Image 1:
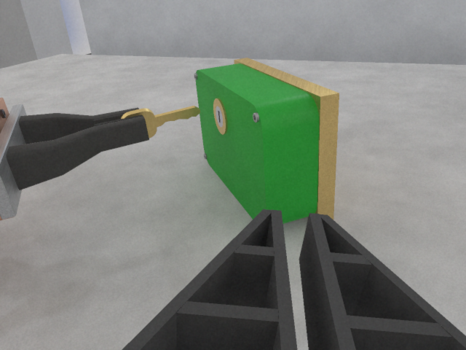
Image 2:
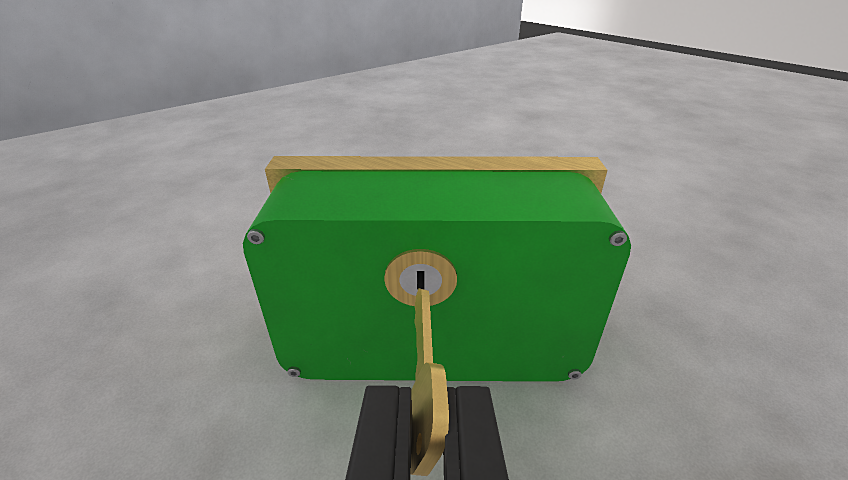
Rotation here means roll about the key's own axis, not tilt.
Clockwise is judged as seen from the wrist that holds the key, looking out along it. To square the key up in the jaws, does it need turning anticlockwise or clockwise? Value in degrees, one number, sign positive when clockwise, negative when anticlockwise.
-17
